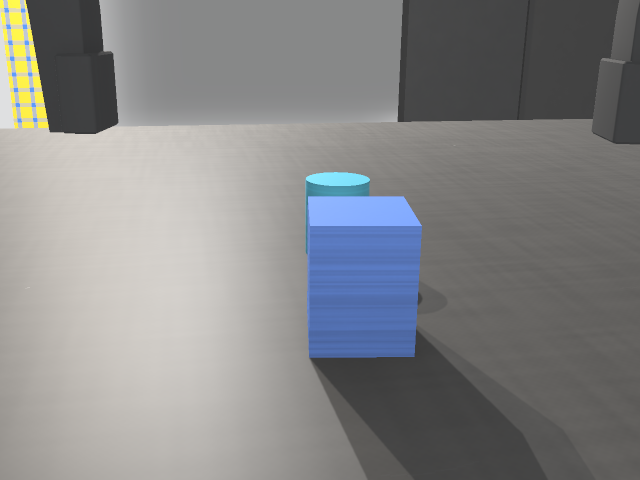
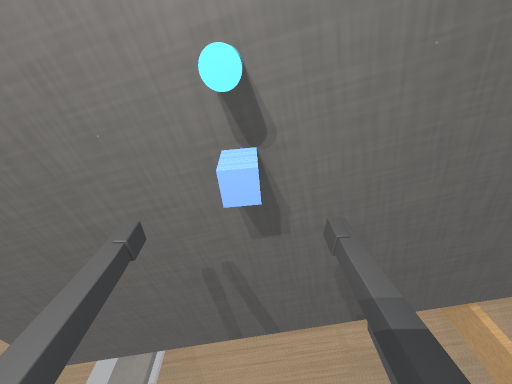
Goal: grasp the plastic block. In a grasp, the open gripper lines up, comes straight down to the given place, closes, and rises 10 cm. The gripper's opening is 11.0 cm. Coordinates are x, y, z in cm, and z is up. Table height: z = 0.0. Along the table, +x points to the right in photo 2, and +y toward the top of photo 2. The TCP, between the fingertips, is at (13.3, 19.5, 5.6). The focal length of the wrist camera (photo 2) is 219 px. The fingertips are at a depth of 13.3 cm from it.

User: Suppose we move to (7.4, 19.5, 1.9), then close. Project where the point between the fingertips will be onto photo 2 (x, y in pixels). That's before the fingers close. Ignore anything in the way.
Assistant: (158, 197)

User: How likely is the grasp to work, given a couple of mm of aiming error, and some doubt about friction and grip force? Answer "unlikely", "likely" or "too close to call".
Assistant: unlikely
